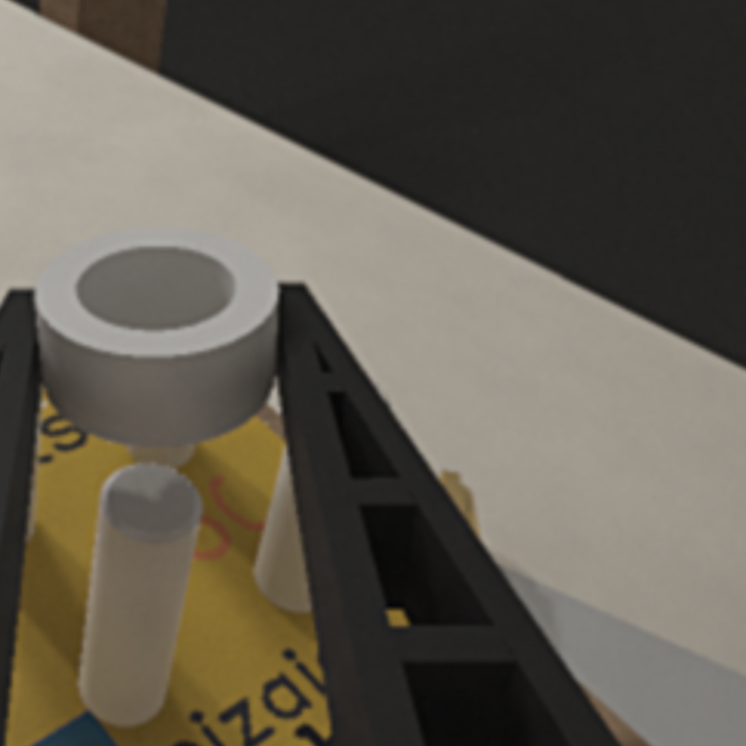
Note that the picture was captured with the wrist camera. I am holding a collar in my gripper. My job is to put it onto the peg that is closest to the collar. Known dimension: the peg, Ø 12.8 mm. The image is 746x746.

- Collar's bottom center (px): (157, 373)
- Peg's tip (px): (151, 497)
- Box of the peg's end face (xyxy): [107, 464, 195, 533]
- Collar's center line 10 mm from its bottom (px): (156, 306)
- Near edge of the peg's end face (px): (146, 532)
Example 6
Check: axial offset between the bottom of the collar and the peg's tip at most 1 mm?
No
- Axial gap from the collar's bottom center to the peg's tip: 13.4 mm
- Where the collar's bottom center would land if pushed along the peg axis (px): (146, 448)
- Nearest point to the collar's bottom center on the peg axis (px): (163, 422)
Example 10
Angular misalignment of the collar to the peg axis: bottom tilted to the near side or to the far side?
Near side
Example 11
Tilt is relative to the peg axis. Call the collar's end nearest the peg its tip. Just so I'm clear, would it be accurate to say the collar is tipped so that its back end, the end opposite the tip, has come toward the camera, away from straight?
No
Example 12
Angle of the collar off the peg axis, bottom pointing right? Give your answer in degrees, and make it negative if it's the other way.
8
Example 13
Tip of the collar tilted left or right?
Right
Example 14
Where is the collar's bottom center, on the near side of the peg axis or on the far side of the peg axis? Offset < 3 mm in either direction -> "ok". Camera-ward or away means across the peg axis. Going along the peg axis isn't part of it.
Far side
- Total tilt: 10°
